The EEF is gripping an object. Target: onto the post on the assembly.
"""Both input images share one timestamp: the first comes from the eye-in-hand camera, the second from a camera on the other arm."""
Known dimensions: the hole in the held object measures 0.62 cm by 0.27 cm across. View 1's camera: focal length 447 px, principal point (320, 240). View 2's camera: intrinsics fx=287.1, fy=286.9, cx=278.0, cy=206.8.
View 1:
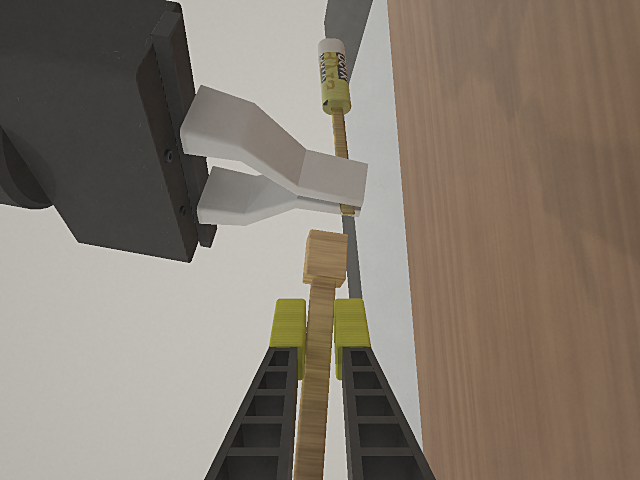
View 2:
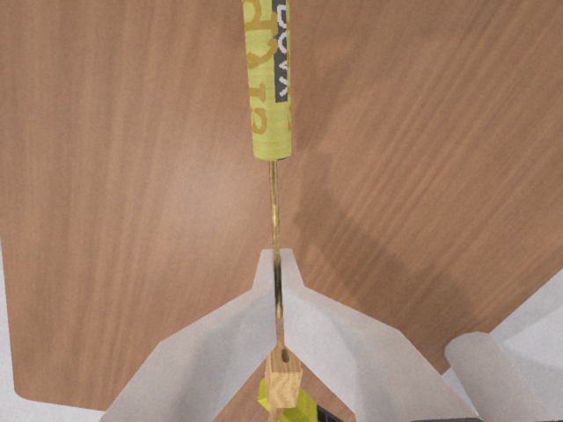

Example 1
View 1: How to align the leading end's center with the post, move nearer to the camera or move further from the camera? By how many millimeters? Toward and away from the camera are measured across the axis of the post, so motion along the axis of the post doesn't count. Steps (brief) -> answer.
View 1: leading end at (327, 237), post at (347, 214)
View 2: leading end at (285, 355), post at (279, 313)
Let g be the gap along the axis, d the offset away from view 1's camera, and s the offset to the right in view 1
s ≈ -8.8 mm
In view 1 it looks 7.6 mm out along the axis: 0.82 g + 0.58 d + 0.02 s = 7.6
In view 2 it looks 1.4 mm across the axis (right is positive): -0.98 d + 0.18 s = 1.4
Solving: g = 11.6 mm, d = -3.0 mm
Answer: Further, 3.0 mm
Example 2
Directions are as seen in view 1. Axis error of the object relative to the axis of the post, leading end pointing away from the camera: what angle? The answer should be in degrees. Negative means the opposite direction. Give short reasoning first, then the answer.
If it were straight, the object would be seen about 57° from end-on
It's seen about 65° from end-on
Its back end leans 65 - 57 = 8° further from the camera, so its leading end points nearer to the camera
Answer: -8
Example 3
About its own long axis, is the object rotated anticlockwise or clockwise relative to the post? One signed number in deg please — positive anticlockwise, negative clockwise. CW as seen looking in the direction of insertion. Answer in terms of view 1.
-4
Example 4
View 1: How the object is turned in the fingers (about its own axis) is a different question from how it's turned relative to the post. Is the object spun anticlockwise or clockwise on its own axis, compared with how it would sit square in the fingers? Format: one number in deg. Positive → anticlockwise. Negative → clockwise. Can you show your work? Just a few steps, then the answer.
Across its leading end, its midline runs from (308, 234) to (345, 240)
Square in the fingers, that would run from (308, 236) to (345, 238)
So it's rolled about 10° clockwise
Answer: -10
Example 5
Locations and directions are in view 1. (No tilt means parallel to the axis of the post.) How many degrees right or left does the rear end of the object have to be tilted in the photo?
8° right.
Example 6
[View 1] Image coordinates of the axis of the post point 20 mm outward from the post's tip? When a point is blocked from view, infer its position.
(352, 258)
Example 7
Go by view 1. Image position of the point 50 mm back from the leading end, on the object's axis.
(316, 374)
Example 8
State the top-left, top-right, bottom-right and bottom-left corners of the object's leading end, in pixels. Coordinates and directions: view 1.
(310, 228), (348, 234), (342, 245), (306, 240)
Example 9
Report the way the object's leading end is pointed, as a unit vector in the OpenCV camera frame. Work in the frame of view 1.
[0.08, -0.91, 0.41]
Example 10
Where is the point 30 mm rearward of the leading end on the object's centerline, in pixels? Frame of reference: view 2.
(276, 411)
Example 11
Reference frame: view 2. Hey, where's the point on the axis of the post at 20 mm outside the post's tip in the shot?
(280, 348)
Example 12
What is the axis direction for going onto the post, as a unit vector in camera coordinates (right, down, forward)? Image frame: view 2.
[-0.03, -0.89, -0.45]
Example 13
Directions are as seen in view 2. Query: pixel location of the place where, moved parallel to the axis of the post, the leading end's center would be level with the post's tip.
(284, 333)
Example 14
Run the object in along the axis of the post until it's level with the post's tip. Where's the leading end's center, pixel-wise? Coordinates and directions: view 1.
(325, 212)
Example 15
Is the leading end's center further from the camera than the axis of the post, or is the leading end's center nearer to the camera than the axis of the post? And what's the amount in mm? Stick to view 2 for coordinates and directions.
Nearer, 9.2 mm
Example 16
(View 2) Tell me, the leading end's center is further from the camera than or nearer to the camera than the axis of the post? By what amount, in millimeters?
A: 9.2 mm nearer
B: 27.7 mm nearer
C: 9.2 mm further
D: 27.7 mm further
A
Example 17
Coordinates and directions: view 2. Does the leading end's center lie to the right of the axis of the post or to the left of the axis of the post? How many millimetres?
Right, 1.5 mm
